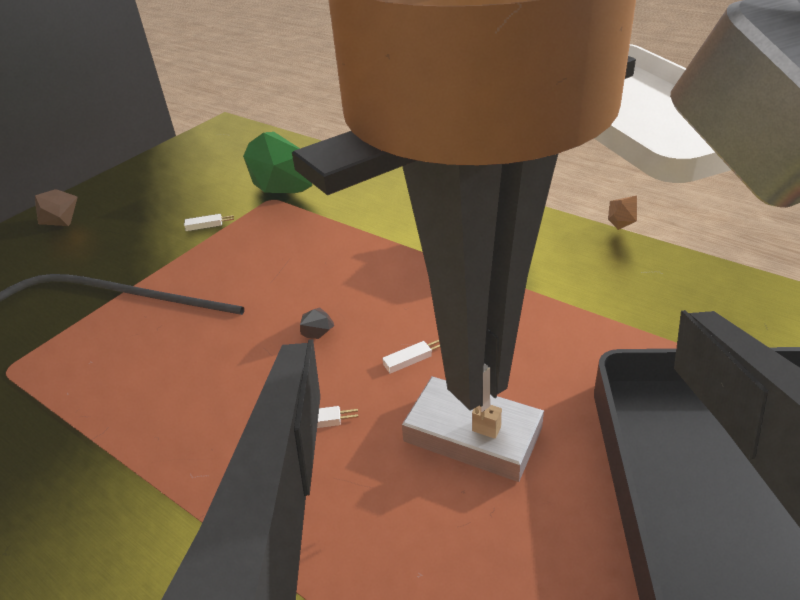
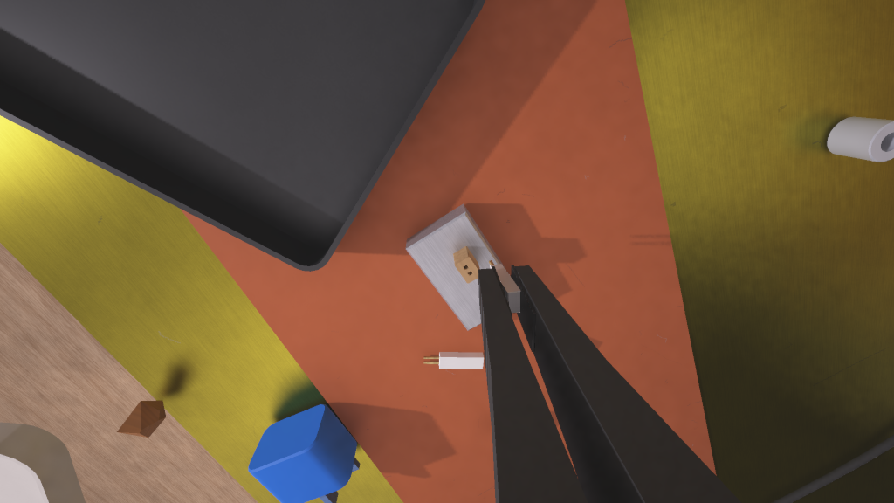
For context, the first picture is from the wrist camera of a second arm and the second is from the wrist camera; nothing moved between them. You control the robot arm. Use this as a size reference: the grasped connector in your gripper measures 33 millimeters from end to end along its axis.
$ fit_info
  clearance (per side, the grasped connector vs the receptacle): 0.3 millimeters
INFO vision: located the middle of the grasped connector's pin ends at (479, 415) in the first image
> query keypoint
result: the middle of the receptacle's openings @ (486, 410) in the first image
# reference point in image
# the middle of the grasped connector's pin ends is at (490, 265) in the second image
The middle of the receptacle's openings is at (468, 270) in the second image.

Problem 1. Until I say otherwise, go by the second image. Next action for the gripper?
Tilt the grasped connector's back end 6° to the left and 3° away from the viewer, pivoting on its tip. Twist it 29° anticlockwise, as seen from its back end. Move the grasped connector 10 mm to the left and 4 mm away from the viewer. Then push it straight in.
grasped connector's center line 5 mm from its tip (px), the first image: (479, 408)
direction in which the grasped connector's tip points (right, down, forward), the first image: [0.10, 0.70, 0.71]
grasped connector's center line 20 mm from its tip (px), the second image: (503, 285)
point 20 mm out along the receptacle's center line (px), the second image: (473, 294)
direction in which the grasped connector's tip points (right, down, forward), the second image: [-0.13, -0.33, 0.93]
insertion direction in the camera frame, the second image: [-0.05, -0.41, 0.91]
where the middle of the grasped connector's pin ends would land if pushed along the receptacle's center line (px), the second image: (487, 257)
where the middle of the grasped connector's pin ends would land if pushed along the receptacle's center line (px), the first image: (479, 428)
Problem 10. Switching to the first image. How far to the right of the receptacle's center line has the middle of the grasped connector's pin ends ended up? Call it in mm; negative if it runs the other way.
-3
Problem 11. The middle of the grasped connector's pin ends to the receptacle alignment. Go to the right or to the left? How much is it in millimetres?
3 mm right
